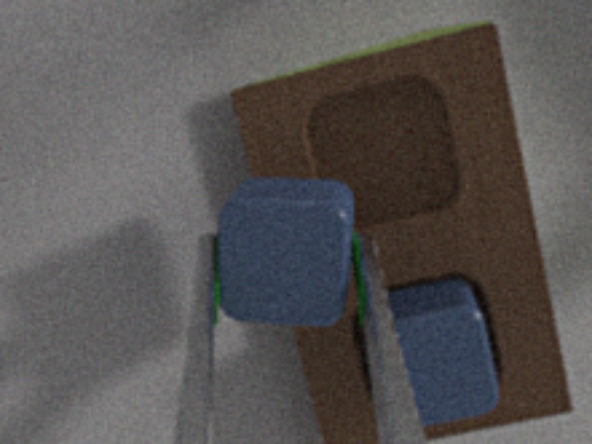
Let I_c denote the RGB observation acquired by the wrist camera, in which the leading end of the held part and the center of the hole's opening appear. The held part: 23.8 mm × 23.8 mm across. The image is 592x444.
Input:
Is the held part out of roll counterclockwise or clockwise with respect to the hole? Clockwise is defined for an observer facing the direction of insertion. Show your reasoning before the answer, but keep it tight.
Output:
Across its leading end, its midline runs from [238, 233] to [348, 237]
Matched to the hole, that would run from [240, 247] to [347, 223]
So it's rolled about 15° clockwise
Answer: clockwise

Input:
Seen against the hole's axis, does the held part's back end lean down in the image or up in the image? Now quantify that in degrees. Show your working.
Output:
Leading end at [293, 235]
20 mm back along its center line: [281, 263]
If it were straight, that would be at [288, 261]
The difference has a component of 1.6 px down in the image
At about 5.25 px/mm, that's 1.6 / 5.25 = 0.3 mm
Its back end leans asin(0.3 / 20) = 1° that way, so its leading end points up in the image
Answer: 1° down

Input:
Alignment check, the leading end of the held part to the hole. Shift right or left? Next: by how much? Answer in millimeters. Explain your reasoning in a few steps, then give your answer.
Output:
Leading end at [293, 235], hole at [382, 155]
Gap along the axis ≈ 9.8 mm
Pushed straight in, it lands at [295, 224]
Its miss has a component of 85.6 px left
Scale that way ≈ 4.83 px/mm
Offset = 85.6 / 4.83 = 17.7 mm
Answer: 17.7 mm right

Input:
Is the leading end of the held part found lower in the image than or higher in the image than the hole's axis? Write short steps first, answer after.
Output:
Leading end at [293, 235], hole at [382, 155]
Gap along the axis ≈ 9.8 mm
Pushed straight in, it lands at [295, 224]
Its miss has a component of 70.4 px down in the image
Scale that way ≈ 4.72 px/mm
Offset = 70.4 / 4.72 = 14.9 mm
Answer: lower

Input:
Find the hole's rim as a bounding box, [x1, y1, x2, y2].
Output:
[298, 70, 466, 236]

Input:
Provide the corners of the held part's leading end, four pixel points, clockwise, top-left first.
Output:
[238, 179], [350, 183], [347, 290], [238, 285]

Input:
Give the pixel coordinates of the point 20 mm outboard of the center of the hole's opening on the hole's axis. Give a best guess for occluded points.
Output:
[386, 173]

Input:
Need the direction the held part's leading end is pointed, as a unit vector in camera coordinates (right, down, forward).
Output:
[0.16, -0.28, 0.95]
